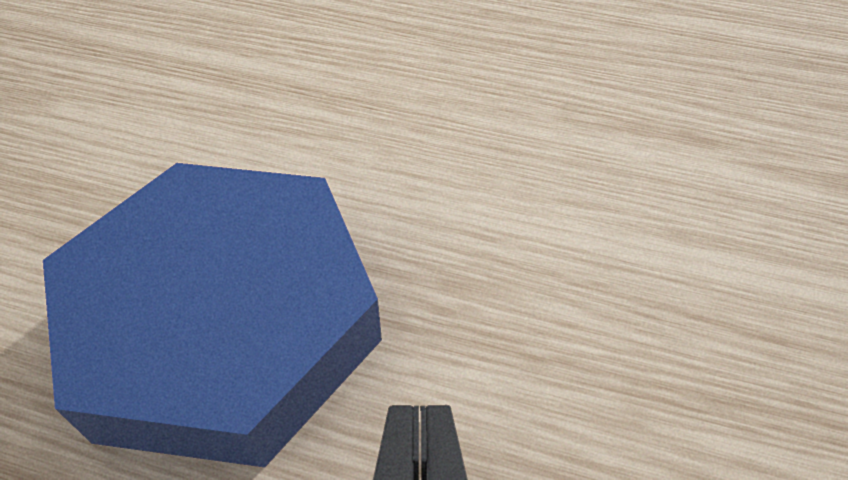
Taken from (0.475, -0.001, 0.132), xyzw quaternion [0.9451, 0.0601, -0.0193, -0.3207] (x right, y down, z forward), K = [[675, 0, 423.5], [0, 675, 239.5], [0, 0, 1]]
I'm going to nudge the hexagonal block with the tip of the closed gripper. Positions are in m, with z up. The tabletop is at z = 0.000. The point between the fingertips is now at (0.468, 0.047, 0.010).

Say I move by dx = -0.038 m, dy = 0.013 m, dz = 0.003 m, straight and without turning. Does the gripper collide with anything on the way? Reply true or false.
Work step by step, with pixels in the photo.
Path of the gripper's tip: (419, 427) to (239, 334)
Height above the table: 0.010 m to 0.014 m
After 0.016 m, a finger hits the hexagonal block at (313, 369).
Answer: true

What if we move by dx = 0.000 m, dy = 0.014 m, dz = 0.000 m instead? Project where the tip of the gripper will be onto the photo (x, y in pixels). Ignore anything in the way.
(428, 360)
